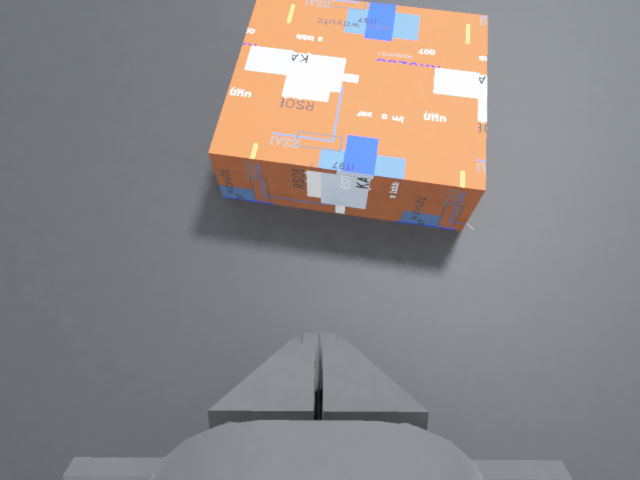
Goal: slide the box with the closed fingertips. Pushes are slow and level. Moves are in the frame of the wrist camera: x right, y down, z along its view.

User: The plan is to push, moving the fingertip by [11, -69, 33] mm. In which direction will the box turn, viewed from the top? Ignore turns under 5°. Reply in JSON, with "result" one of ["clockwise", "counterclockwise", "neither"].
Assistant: {"result": "neither"}

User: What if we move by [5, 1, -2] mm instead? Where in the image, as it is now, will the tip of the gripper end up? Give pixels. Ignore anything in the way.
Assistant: [334, 363]
